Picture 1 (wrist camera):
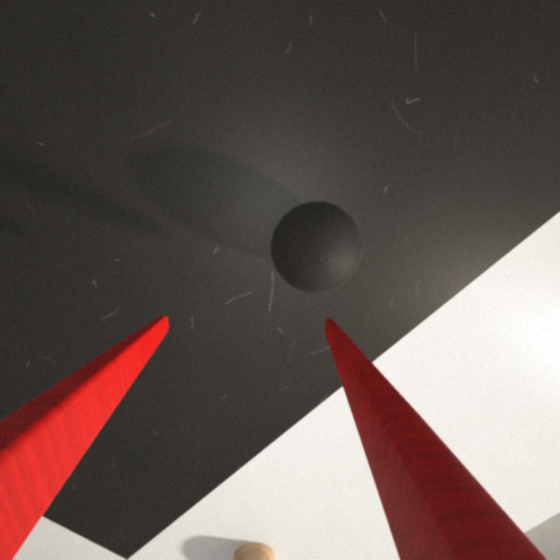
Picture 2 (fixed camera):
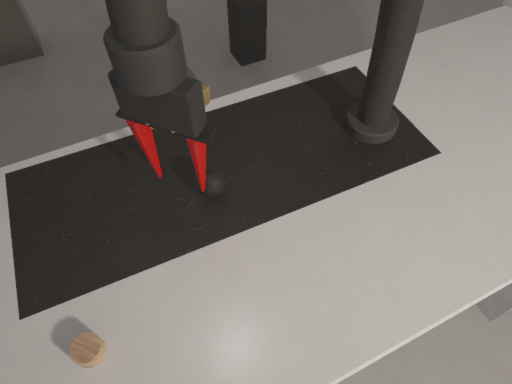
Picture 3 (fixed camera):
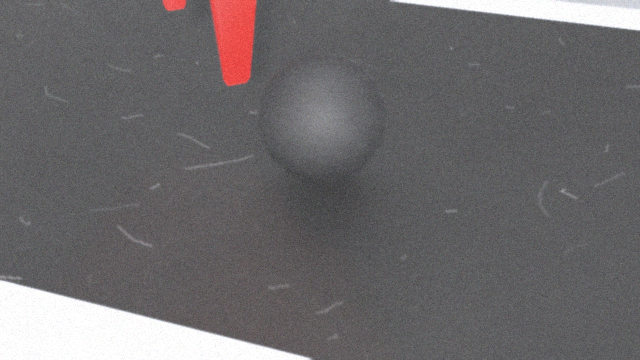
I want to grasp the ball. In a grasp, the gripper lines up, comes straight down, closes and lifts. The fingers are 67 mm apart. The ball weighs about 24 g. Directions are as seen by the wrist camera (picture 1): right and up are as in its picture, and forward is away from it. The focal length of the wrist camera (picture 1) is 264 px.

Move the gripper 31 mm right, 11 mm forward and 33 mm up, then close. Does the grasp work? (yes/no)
yes

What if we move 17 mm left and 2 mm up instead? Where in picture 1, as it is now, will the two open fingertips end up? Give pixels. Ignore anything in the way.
(126, 319) and (284, 321)

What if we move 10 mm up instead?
(168, 298) and (324, 300)
